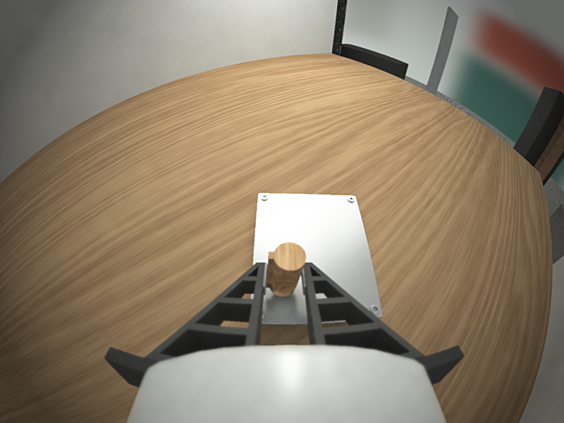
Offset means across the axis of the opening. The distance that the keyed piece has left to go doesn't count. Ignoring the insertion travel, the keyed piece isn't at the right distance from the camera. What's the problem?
It's too close to the camera.
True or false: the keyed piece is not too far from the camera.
True
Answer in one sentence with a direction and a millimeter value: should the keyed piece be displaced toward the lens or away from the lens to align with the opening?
It should be displaced 1.5 mm away from the lens.
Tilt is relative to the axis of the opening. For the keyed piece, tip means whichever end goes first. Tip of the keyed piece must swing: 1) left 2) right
2
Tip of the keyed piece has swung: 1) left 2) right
1
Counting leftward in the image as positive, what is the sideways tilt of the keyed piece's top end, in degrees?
-2.3°
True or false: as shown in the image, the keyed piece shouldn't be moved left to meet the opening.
False
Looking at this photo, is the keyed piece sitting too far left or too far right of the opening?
It's sitting too far right.
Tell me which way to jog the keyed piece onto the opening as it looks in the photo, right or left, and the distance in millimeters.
Left, 1.0 millimeters
